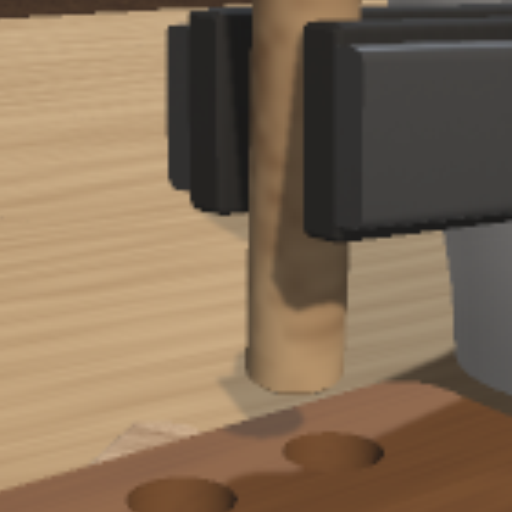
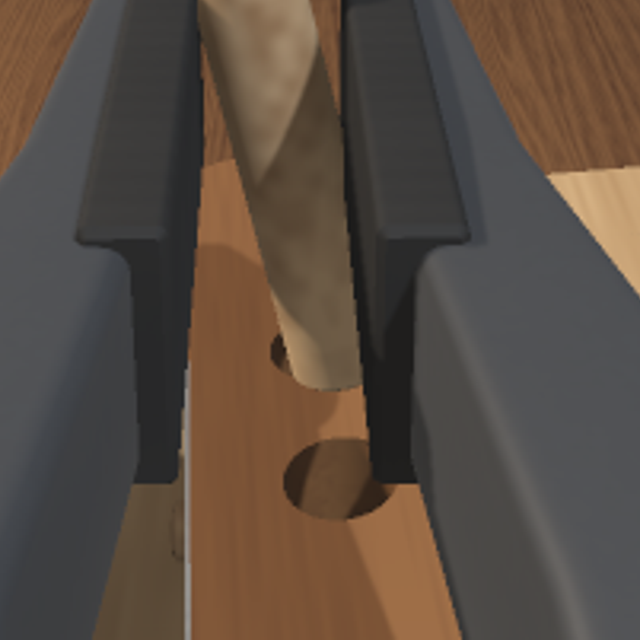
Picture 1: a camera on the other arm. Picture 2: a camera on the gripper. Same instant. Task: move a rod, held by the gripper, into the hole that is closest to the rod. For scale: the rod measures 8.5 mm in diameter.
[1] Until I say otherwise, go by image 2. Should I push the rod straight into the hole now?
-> Not yet. Swing the rod's top 7.1 degrees right and 5.7 degrees toward the camera, pivoting on its bottom. Shift the rod 1 mm left and 3 mm toward the camera. Then slide it straight in.
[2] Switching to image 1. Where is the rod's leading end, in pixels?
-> (294, 373)
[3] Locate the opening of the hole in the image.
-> (333, 451)
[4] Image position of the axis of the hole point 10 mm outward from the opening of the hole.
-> (337, 347)
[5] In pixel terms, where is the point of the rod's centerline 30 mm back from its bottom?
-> (305, 49)
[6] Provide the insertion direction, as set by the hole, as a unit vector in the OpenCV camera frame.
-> [-0.08, 0.94, 0.33]
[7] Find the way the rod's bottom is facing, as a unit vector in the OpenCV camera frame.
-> [-0.11, 0.87, 0.47]
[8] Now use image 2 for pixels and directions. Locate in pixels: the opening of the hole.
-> (340, 477)
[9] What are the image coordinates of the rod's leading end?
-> (345, 362)
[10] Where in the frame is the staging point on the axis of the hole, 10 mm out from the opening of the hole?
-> (327, 368)
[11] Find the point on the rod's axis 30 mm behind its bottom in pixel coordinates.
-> (252, 6)
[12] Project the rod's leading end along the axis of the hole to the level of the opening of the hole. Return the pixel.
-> (355, 444)
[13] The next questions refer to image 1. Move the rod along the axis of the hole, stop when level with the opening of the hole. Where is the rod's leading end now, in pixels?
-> (292, 455)
